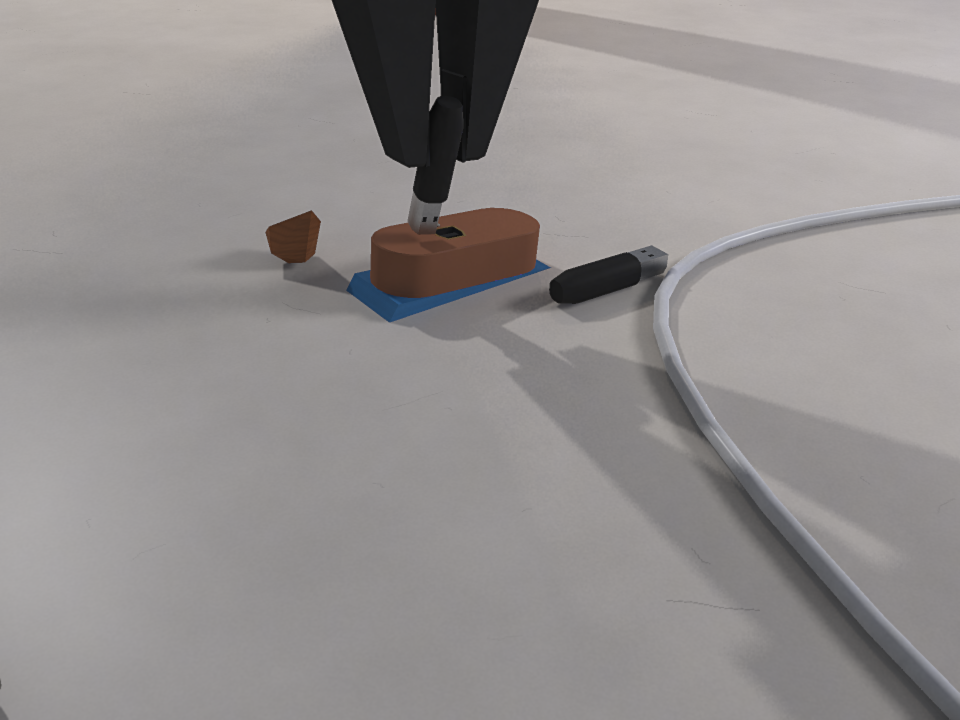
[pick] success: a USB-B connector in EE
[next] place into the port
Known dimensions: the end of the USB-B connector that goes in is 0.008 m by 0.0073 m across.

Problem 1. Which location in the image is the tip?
(423, 228)
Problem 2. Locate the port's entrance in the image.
(448, 232)
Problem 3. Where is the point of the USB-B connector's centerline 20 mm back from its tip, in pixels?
(434, 171)
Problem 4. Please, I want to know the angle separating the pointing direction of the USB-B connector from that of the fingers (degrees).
18
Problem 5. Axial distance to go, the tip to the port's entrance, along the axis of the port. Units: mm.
3.6 mm
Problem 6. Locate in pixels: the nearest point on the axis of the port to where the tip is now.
(449, 221)
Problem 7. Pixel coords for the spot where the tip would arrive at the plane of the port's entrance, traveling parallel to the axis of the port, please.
(422, 239)
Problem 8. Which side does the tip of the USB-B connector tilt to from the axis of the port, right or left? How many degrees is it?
7 deg left
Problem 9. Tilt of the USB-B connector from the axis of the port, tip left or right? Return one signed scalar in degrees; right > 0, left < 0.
-7
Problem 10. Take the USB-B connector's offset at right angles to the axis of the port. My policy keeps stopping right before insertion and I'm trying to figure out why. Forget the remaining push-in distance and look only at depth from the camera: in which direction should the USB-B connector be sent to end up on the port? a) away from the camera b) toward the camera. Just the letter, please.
a
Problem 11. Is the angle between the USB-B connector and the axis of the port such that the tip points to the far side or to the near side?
far side
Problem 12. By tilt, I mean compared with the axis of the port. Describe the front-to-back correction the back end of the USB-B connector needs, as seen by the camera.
Leaning away from the camera
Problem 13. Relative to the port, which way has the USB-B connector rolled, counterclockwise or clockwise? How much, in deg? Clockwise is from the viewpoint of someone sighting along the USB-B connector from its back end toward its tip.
15 deg clockwise
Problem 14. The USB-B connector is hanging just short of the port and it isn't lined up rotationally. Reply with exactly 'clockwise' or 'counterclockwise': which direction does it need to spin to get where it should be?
counterclockwise
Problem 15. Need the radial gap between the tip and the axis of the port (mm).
10.7
